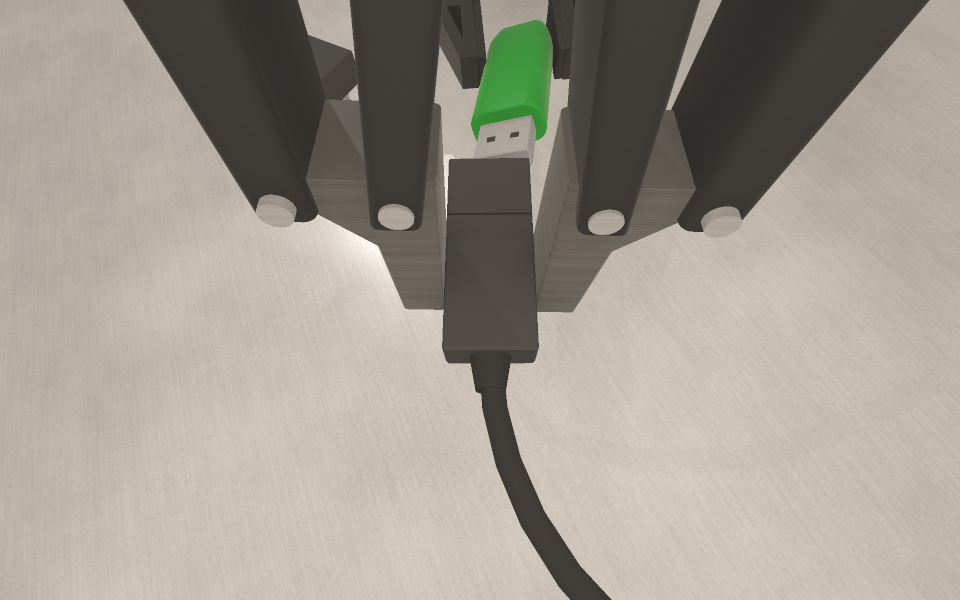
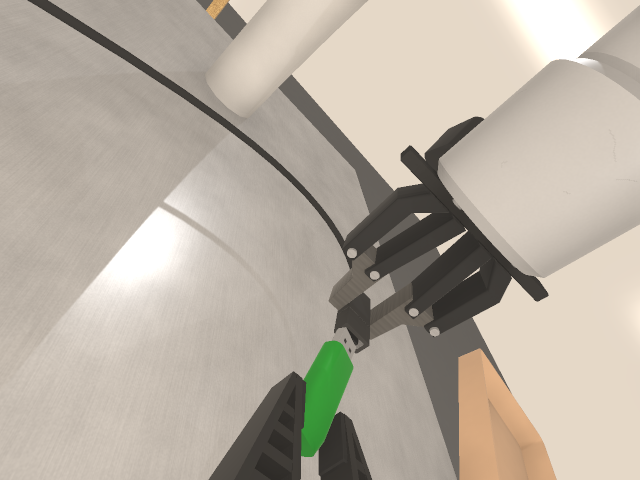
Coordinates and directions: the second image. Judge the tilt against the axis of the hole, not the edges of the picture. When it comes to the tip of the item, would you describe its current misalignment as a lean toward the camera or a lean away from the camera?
Toward
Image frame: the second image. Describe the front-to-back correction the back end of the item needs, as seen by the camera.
Leaning toward the camera
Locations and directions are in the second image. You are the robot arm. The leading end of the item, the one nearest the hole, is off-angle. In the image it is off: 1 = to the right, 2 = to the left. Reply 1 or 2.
1
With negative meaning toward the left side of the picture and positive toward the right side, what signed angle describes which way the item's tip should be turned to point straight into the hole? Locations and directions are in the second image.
-13°
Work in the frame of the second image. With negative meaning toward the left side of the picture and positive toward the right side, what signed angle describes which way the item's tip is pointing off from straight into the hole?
+13°
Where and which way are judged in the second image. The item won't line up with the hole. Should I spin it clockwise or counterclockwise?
Spin it 18° counterclockwise.
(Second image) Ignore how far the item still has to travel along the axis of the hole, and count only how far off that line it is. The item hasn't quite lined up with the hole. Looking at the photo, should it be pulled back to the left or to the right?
It should be pulled back to the right.
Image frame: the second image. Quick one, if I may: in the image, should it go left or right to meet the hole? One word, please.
right
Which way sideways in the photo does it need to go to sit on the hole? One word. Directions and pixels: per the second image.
right
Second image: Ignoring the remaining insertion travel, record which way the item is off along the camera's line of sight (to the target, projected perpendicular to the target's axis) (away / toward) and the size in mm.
Toward, 2.0 mm
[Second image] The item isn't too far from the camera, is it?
No, it isn't.
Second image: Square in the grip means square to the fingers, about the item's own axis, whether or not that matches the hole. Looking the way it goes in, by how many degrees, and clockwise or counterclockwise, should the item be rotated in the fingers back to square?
It should be rotated 15° counterclockwise back to square.
